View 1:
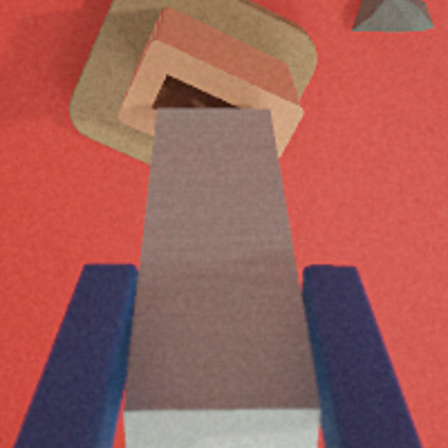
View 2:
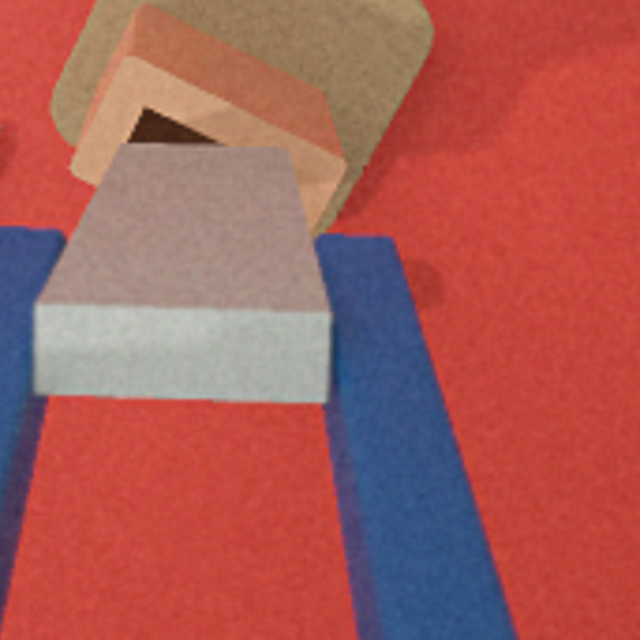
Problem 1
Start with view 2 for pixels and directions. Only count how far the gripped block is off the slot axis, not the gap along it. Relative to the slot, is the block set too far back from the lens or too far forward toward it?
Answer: Too far forward toward the lens, 0.8 mm.

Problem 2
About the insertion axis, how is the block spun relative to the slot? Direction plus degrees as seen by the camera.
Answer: CCW 25°

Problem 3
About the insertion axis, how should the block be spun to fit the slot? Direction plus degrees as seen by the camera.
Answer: CW 25°

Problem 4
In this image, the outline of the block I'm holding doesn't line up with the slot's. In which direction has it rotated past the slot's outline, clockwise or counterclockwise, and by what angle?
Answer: Counterclockwise, 25°.

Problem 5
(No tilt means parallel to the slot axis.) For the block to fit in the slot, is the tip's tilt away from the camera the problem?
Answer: Yes

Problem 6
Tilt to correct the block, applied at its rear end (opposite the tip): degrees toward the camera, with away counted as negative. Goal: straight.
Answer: -8°

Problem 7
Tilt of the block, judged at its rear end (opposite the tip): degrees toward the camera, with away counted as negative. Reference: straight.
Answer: 8°
